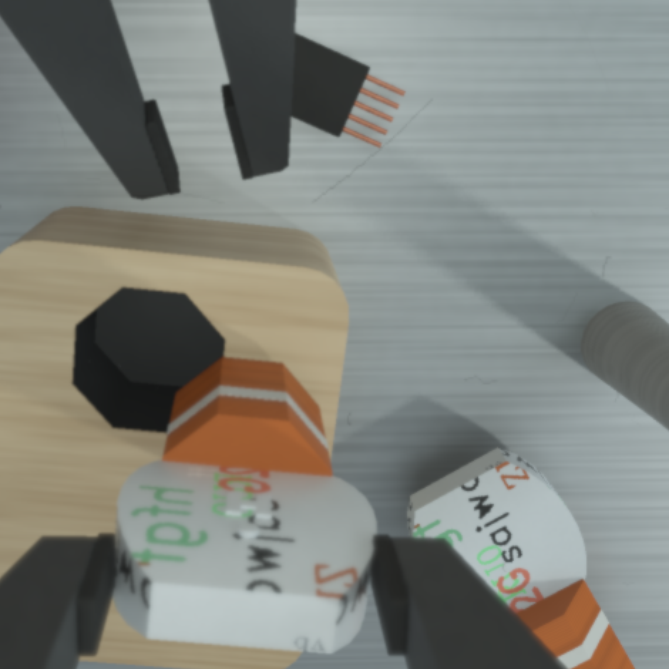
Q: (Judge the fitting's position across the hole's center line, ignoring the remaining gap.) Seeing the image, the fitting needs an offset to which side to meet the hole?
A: The left
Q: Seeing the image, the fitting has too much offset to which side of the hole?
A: The right
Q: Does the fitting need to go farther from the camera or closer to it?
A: Closer to the camera, by 7.1 mm.
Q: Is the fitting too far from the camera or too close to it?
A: Too far from the camera, by 7.1 mm.
